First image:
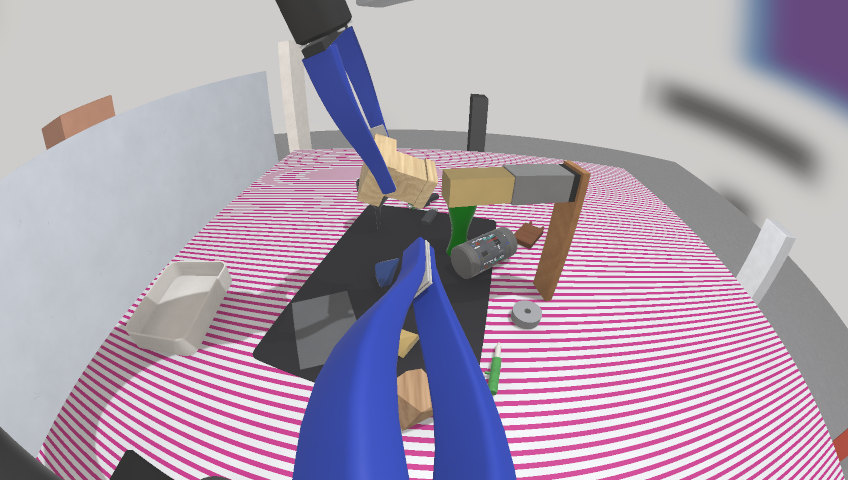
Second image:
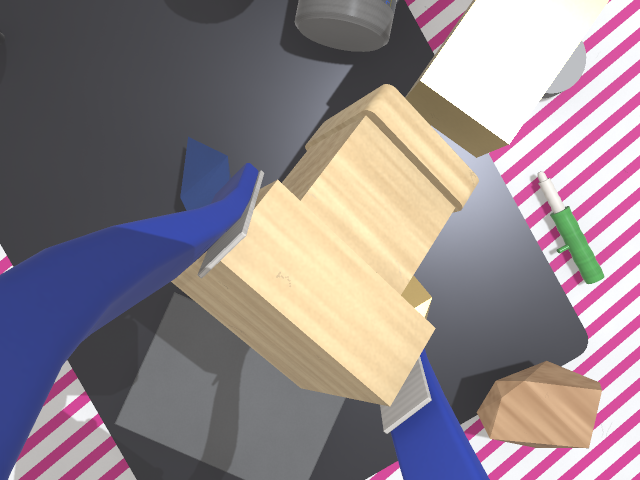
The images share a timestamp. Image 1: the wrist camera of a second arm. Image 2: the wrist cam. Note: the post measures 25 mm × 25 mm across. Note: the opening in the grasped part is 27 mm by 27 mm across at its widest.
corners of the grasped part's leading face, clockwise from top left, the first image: (434, 160), (438, 182), (421, 210), (419, 187)
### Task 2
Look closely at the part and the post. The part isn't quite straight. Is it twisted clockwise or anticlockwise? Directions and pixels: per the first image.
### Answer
clockwise
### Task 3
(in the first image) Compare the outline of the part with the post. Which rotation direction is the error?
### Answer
Clockwise
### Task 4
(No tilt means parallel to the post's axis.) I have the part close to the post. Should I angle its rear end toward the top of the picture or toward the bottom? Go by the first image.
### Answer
Bottom
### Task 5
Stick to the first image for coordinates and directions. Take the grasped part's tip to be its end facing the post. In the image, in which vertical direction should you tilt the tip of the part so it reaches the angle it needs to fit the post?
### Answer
Up
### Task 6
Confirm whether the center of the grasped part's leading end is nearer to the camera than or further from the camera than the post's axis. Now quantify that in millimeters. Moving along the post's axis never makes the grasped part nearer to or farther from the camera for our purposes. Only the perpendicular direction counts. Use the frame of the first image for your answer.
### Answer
further, 6.1 mm
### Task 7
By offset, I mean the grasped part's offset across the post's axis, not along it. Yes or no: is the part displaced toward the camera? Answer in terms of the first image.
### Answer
No
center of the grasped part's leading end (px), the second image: (396, 150)
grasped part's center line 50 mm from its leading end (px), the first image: (372, 167)
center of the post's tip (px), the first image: (445, 187)
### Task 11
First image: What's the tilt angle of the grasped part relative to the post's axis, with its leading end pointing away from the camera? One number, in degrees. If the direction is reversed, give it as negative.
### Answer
8
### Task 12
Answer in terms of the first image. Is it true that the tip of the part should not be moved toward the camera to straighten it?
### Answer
No
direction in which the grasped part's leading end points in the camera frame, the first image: [0.91, 0.23, 0.34]
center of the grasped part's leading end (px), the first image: (428, 185)
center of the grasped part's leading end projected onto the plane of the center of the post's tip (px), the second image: (428, 105)
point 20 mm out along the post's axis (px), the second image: (404, 188)
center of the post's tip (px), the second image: (450, 122)
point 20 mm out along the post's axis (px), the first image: (422, 189)
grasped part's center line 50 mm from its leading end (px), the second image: (282, 312)
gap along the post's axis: 13.6 mm
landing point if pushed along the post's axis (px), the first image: (443, 184)
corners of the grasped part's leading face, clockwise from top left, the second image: (320, 123), (389, 80), (483, 181), (402, 205)
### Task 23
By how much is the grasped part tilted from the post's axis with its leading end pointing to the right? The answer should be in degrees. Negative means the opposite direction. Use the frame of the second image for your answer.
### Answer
0
